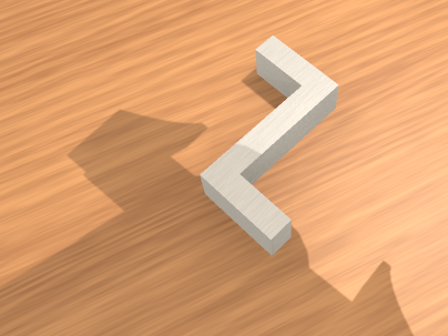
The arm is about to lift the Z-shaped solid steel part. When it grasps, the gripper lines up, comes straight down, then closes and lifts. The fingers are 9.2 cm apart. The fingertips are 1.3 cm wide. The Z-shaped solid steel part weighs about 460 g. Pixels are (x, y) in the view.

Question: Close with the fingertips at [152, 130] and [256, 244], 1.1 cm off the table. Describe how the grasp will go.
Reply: A finger hits the Z-shaped solid steel part on the way in.
